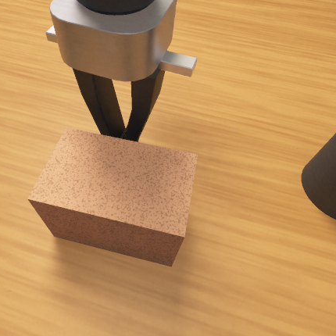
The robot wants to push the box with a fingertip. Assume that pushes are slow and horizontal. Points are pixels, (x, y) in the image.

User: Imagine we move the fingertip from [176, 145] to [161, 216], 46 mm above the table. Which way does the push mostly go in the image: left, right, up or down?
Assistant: down

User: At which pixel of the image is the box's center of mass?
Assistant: [120, 199]

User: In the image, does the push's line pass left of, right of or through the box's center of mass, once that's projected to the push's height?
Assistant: Right of it

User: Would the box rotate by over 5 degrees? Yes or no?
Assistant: Yes
